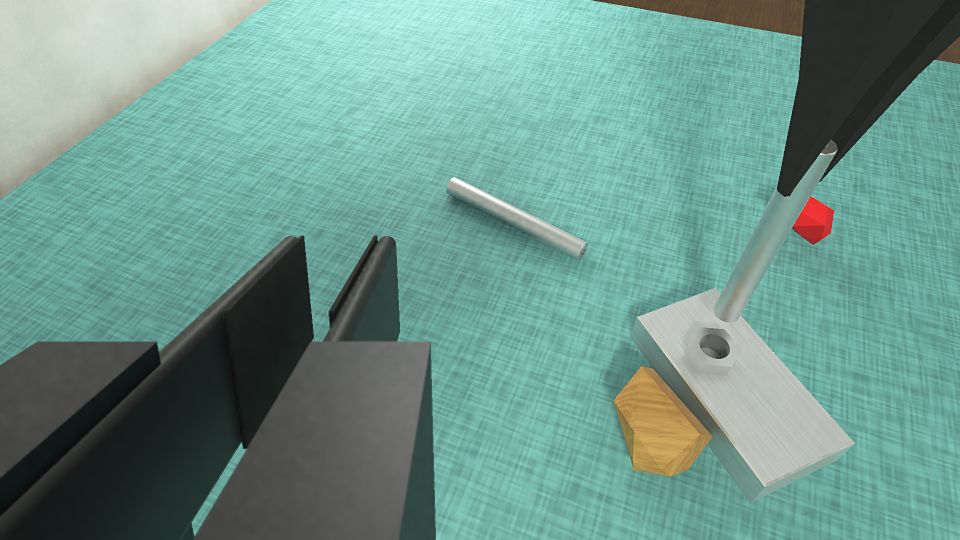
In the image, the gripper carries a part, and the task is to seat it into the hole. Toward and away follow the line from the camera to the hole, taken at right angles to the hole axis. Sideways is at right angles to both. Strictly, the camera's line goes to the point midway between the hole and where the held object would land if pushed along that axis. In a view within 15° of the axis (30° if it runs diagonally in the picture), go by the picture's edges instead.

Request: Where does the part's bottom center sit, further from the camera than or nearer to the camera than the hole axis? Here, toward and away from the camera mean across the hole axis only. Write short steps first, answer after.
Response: Bottom at [726, 312], hole at [714, 346]
Gap along the axis ≈ 10.9 mm
Pushed straight in, it lands at [720, 324]
Its miss has a component of 22.1 px further from the camera
Scale that way ≈ 1.43 px/mm
Offset = 22.1 / 1.43 = 15.5 mm
So: further
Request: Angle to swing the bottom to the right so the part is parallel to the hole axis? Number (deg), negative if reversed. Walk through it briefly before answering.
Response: Bottom at [726, 312]
50 mm back along its center line: [762, 247]
If it were straight, that would be at [760, 247]
The difference has a component of 2.0 px to the right
At about 2.32 px/mm, that's 2.0 / 2.32 = 0.9 mm
Its tail end leans asin(0.9 / 50) = 1° that way, so its bottom points to the left
So: +1
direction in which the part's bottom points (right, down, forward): [-0.02, 0.65, 0.76]
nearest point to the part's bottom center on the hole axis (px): [721, 334]
